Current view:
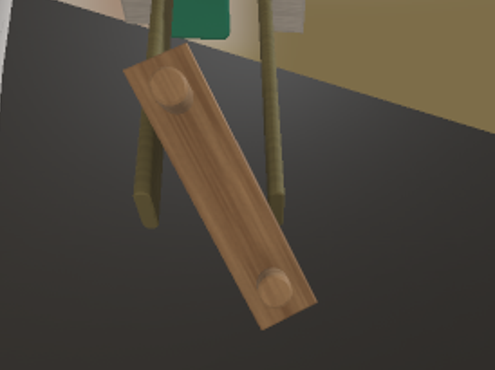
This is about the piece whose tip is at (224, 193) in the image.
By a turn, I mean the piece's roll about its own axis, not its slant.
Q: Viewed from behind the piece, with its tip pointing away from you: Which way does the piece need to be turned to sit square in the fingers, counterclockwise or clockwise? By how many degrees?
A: Counterclockwise, 25 degrees
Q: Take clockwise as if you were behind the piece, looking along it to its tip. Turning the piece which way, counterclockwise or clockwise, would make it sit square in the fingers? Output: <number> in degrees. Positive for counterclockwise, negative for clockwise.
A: 25
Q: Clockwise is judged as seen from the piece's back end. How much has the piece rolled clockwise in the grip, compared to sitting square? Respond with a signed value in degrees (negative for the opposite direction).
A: 25
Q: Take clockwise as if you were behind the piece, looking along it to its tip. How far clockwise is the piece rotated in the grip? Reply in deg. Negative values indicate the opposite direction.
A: 25
